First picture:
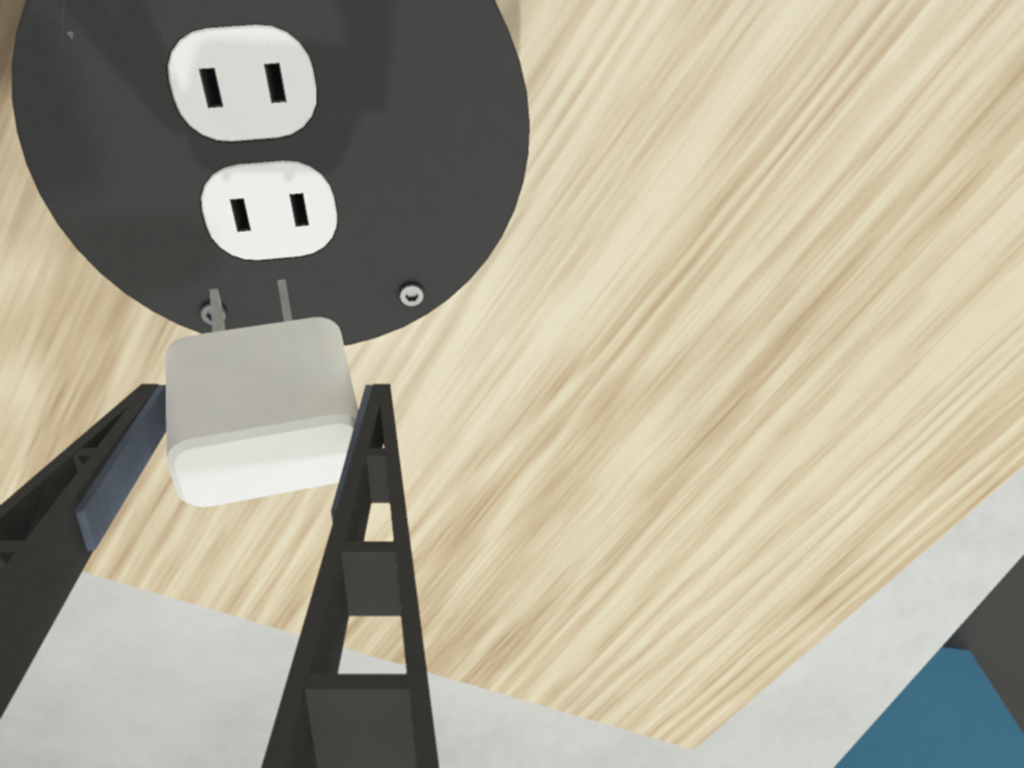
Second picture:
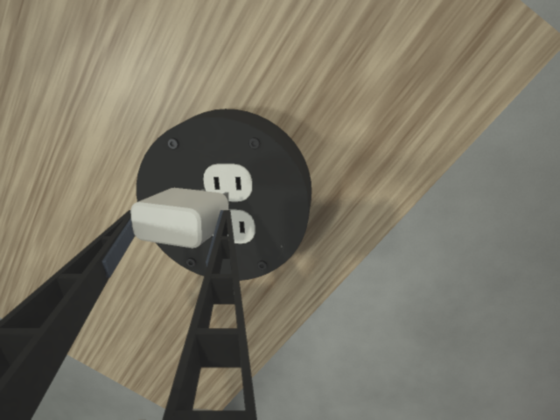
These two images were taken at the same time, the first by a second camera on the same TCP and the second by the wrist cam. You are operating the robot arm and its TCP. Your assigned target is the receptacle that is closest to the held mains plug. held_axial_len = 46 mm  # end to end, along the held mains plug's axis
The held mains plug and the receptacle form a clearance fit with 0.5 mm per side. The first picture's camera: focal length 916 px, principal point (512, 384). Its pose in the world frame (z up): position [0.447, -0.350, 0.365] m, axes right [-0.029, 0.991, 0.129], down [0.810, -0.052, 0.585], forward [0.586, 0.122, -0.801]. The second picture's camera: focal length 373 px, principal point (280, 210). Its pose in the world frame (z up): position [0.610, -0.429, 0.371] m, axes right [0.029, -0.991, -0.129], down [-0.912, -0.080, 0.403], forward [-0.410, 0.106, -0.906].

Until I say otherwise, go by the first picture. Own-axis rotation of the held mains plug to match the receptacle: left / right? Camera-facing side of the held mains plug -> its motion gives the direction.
left
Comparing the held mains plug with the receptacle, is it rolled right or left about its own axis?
right
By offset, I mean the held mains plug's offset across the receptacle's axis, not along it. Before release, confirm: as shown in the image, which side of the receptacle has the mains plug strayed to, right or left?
Left
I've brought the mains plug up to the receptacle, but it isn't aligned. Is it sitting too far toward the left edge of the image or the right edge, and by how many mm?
The left edge, 0.7 mm
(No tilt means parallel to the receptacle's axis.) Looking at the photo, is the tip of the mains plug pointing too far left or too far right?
It's pointing too far left.
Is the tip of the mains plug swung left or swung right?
It's swung left.
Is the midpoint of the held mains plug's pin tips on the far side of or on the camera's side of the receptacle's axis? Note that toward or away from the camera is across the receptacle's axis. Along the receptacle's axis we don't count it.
far side
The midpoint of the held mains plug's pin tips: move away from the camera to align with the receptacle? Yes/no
no
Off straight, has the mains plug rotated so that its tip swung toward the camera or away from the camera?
Toward the camera
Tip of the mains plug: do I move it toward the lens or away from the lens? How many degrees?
Away from the lens, 4.0°
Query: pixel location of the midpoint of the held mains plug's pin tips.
(250, 296)
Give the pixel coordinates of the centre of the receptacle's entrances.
(270, 212)
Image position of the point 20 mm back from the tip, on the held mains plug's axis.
(258, 362)
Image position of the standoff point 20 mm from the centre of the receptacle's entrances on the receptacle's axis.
(261, 255)
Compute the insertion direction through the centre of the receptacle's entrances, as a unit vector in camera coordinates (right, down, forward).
[-0.13, -0.58, 0.80]
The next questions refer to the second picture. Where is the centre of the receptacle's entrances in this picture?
(227, 183)
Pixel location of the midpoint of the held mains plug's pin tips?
(215, 196)
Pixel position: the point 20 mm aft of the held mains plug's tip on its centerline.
(196, 207)
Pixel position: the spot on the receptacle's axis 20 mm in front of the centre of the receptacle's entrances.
(217, 196)
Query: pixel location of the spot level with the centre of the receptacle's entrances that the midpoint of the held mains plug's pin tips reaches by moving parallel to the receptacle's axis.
(230, 177)
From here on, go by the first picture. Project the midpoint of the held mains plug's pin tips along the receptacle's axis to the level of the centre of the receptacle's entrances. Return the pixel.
(263, 228)
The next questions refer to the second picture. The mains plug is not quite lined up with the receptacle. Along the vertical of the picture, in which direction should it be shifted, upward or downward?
Downward
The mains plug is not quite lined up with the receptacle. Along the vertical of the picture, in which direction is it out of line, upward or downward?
Upward
